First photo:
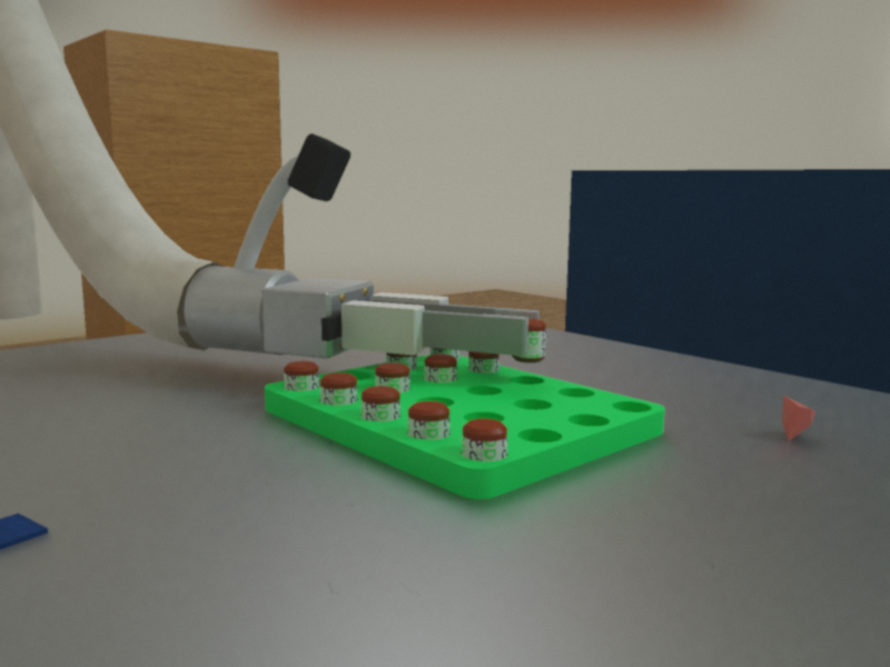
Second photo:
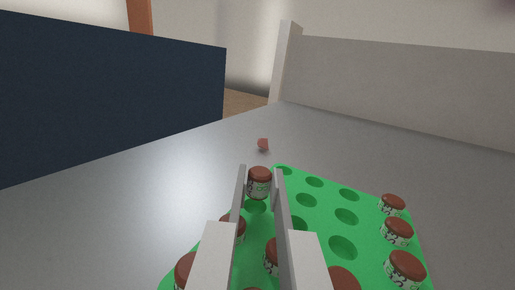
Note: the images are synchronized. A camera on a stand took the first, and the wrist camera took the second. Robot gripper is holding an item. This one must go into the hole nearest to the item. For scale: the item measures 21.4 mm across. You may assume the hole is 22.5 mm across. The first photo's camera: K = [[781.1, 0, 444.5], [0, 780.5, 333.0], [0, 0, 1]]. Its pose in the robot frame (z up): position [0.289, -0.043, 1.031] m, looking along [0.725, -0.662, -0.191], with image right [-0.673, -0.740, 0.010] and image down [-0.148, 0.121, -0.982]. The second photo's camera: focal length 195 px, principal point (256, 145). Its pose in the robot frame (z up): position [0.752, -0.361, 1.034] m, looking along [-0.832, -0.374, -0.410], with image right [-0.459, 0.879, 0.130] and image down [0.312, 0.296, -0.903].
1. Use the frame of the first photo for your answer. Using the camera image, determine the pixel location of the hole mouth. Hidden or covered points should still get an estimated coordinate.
(527, 380)
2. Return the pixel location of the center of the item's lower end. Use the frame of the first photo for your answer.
(528, 359)
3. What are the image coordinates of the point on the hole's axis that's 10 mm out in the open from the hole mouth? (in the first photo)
(527, 365)
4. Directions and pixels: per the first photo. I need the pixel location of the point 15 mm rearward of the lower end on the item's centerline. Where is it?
(528, 337)
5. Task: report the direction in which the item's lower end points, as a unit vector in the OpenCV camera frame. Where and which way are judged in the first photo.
[-0.01, 0.98, 0.19]
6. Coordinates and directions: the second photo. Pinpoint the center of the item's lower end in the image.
(256, 194)
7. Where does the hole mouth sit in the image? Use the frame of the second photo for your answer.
(255, 205)
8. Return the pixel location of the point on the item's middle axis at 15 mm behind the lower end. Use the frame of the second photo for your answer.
(259, 180)
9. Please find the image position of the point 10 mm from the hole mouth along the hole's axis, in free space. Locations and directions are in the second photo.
(256, 197)
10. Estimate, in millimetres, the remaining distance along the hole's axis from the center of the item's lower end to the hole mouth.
13.4 mm
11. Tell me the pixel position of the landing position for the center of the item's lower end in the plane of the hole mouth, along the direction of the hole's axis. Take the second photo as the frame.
(255, 205)
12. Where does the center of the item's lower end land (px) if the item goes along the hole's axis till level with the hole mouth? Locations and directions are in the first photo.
(527, 380)
